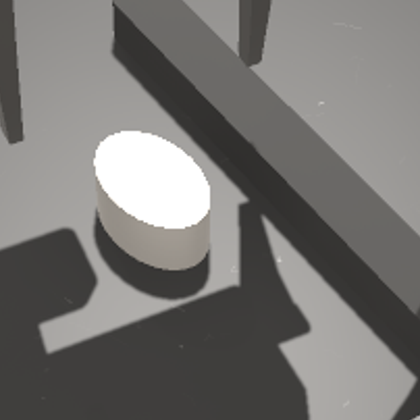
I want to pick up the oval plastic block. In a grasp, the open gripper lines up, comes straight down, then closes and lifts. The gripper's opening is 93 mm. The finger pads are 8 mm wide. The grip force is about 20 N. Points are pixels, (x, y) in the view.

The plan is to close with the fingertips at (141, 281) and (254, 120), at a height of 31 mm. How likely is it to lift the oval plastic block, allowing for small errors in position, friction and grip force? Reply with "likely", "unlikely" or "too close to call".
unlikely
